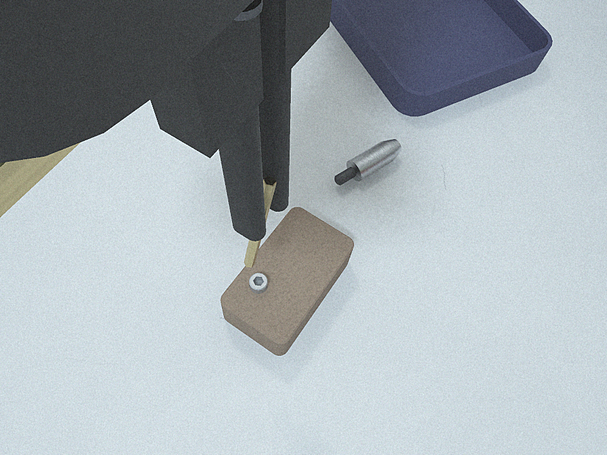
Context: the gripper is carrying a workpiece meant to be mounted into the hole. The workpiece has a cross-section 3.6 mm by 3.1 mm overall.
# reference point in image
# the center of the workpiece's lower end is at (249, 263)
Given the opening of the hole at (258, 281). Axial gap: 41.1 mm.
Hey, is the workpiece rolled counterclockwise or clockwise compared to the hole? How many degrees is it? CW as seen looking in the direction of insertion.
Can't tell exactly from this view: probably between 11° clockwise and 18° counterclockwise. A closer look or another angle would help.
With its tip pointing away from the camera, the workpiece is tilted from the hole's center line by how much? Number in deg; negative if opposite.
-4
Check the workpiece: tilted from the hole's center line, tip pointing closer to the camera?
yes
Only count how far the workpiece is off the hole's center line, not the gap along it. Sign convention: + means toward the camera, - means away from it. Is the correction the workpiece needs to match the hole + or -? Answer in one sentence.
The correction is -.
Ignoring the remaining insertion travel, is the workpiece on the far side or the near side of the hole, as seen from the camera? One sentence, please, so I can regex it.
It is on the near side.
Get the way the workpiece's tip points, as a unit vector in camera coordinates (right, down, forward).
[-0.20, 0.52, 0.83]
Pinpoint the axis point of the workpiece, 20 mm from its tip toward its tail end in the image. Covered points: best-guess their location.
(257, 232)
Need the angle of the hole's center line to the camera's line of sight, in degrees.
22
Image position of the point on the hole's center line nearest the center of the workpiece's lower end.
(257, 235)
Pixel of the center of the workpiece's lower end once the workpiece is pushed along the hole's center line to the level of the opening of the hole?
(251, 304)
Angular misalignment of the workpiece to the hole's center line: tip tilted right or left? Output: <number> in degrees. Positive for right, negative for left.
-8
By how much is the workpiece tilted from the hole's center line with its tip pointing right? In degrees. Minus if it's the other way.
-8
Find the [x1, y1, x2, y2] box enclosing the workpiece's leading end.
[244, 258, 254, 267]
